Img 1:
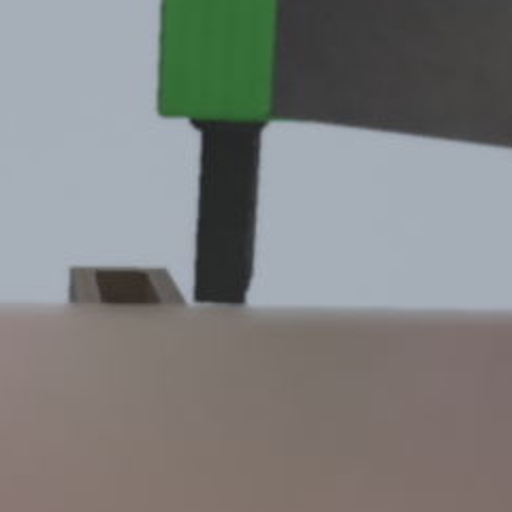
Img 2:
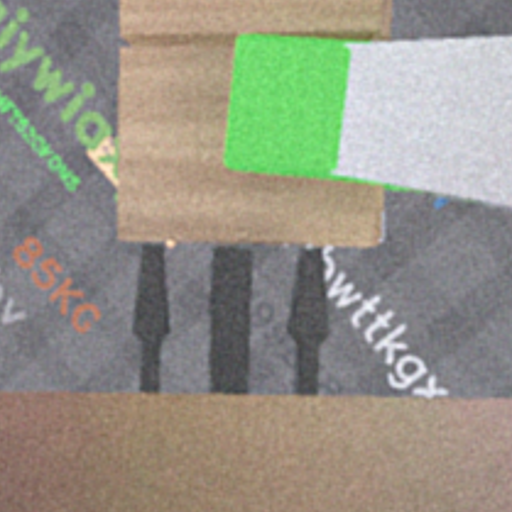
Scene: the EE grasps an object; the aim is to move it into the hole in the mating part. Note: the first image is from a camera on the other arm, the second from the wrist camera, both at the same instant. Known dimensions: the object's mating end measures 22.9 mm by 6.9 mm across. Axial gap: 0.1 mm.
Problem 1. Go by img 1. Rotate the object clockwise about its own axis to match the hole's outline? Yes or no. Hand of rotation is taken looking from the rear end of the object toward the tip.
no
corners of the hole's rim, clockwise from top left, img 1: (93, 270), (146, 271), (164, 308), (102, 307)
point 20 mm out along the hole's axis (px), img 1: (130, 144)
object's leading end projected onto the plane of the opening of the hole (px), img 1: (224, 289)

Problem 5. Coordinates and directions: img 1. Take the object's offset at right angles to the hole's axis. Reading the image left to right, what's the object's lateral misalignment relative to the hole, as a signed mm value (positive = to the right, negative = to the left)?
+13.8 mm
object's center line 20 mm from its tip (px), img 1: (232, 145)
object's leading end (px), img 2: (231, 246)
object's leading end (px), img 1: (224, 288)

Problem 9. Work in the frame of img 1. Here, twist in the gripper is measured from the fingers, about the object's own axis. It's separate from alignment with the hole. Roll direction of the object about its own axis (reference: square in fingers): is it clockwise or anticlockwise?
anticlockwise
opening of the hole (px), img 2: (252, 242)
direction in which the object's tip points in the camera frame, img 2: [0.02, -0.99, -0.13]
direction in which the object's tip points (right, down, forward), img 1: [-0.02, 0.98, 0.21]
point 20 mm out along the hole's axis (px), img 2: (247, 397)
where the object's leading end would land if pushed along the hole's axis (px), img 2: (231, 244)
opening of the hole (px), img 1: (126, 288)
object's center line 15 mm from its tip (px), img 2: (228, 373)
